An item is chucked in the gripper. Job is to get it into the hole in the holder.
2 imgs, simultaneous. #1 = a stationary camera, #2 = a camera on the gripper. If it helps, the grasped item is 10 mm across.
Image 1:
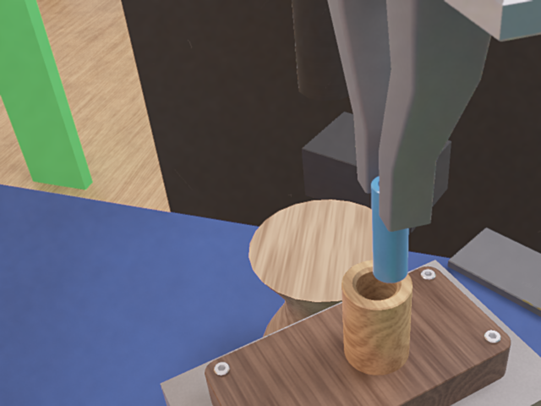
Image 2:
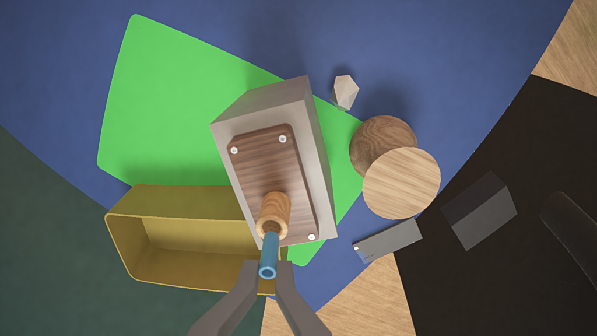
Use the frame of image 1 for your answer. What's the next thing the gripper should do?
Swing the item's tail end 2.6° to the near side, pivoting on its leading end. Move the item 3.9 mm left and 1.7 mm to the near side. Then guide it straight in.
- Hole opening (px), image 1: (376, 283)
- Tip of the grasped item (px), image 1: (390, 271)
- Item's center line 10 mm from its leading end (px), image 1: (390, 244)
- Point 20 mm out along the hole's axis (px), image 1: (376, 230)
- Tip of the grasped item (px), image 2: (271, 237)
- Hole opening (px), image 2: (271, 229)
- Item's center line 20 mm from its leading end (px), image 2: (269, 260)
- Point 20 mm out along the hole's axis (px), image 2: (267, 250)
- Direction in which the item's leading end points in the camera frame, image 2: [0.00, -0.44, 0.90]
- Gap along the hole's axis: 3.2 mm
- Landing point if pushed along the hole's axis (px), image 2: (272, 234)
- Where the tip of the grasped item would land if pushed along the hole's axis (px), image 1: (390, 279)
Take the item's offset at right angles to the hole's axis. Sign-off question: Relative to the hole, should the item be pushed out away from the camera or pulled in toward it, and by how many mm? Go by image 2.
In toward the camera, 4.1 mm
